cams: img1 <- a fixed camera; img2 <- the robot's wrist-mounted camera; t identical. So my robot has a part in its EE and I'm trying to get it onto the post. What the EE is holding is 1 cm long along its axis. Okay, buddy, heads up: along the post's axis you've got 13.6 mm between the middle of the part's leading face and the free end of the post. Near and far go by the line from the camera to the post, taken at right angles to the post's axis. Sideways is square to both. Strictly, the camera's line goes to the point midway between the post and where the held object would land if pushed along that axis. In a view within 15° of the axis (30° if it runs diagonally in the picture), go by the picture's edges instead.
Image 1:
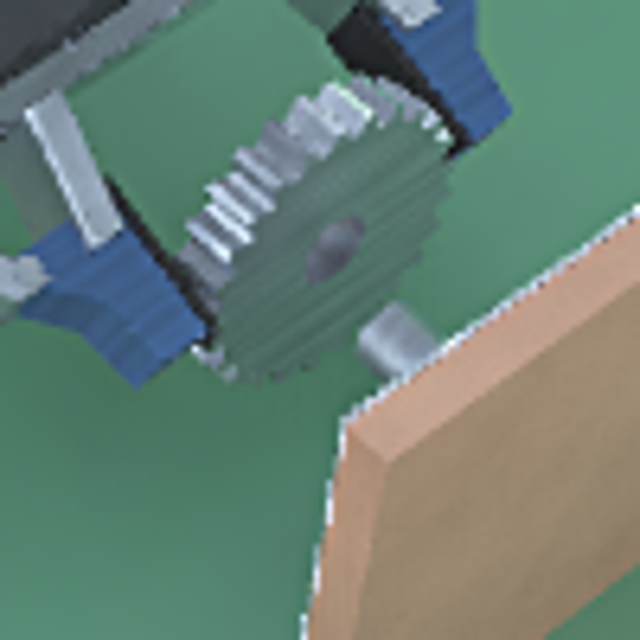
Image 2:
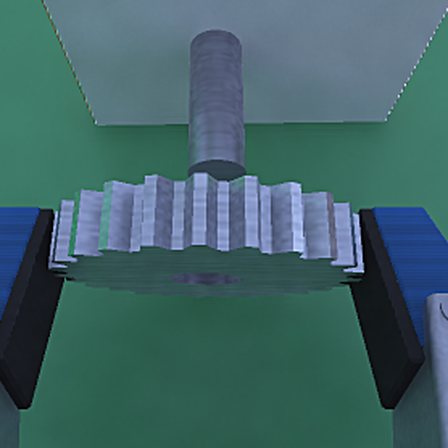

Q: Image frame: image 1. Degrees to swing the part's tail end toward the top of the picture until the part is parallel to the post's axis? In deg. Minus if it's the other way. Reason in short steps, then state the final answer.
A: Leading end at (333, 249)
10 mm back along its center line: (290, 213)
If it were straight, that would be at (290, 210)
The difference has a component of 2.0 px toward the bottom of the picture
At about 6.29 px/mm, that's 2.0 / 6.29 = 0.3 mm
Its tail end leans asin(0.3 / 10) = 2° that way, so its leading end points toward the top of the picture
So: 2

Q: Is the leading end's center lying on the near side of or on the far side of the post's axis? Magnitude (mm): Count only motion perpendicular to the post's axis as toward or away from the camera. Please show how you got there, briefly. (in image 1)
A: Image 1: leading end at (333, 249), post at (381, 330)
Image 2: leading end at (206, 227), post at (216, 173)
Let g be the gap along the axis, d the offset away from image 1's camera, and s the offset downward in image 1
s ≈ -4.3 mm
In image 1 it looks 13.9 mm out along the axis: 0.93 g - 0.36 d = 13.9
In image 2 it looks 9.8 mm out along the axis: 0.89 g + 0.39 d + 0.24 s = 9.8
Solving: g = 13.6 mm, d = -3.4 mm
So: Near side, 3.4 mm

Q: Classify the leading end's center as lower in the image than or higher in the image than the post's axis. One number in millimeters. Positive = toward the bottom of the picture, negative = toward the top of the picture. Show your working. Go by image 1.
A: Leading end at (333, 249), post at (381, 330)
Gap along the axis ≈ 13.6 mm
Pushed straight on, it lands at (394, 304)
Its miss has a component of 27.4 px toward the top of the picture
Scale that way ≈ 6.4 px/mm
Offset = 27.4 / 6.4 = 4.3 mm
So: -4.3
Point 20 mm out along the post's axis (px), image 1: (294, 250)
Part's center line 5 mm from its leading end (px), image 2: (206, 253)
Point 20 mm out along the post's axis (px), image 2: (217, 268)
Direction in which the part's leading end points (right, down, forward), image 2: [0.02, -0.94, 0.34]
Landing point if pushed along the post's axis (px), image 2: (207, 161)

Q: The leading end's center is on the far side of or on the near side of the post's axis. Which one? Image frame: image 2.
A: Near side

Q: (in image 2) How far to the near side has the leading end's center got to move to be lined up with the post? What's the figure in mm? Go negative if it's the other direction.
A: -5.1

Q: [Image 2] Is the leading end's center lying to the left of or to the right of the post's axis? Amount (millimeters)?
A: Left, 1.9 mm

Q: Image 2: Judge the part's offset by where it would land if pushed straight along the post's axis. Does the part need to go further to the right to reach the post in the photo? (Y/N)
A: Y
